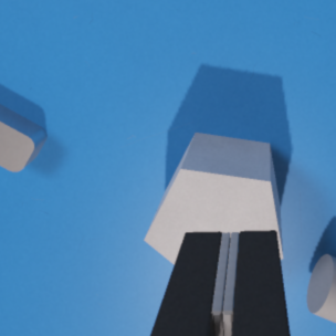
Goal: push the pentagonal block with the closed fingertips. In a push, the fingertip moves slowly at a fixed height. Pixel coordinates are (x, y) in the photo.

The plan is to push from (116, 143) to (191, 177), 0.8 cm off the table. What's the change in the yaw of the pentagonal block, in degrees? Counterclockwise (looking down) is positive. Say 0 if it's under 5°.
0

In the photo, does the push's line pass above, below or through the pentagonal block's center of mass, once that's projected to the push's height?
Through it

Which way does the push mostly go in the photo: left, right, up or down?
right
